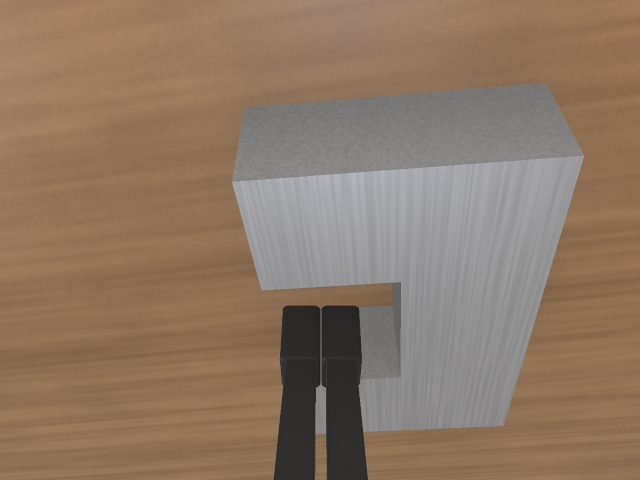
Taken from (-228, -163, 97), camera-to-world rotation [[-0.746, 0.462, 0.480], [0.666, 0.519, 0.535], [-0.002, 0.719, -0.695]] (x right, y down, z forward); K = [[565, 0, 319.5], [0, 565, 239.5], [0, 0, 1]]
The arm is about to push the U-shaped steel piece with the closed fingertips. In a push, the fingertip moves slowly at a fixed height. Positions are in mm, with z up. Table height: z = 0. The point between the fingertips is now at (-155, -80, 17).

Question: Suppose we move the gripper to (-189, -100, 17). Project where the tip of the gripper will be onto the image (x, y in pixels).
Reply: (387, 202)

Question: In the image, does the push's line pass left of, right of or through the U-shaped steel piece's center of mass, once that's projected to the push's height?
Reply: Left of it

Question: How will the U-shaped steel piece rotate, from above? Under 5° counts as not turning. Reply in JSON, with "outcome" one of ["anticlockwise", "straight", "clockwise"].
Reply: {"outcome": "clockwise"}

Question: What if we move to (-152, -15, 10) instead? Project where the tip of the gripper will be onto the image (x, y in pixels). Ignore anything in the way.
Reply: (453, 398)

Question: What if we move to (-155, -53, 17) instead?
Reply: (388, 365)

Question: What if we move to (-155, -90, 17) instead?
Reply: (292, 300)
